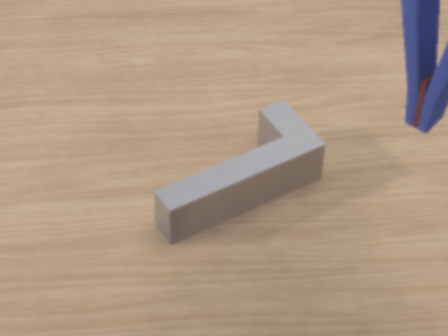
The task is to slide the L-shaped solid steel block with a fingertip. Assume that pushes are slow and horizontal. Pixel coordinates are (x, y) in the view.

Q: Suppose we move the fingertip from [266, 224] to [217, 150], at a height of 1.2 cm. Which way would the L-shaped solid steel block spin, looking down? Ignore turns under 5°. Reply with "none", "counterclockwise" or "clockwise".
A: clockwise
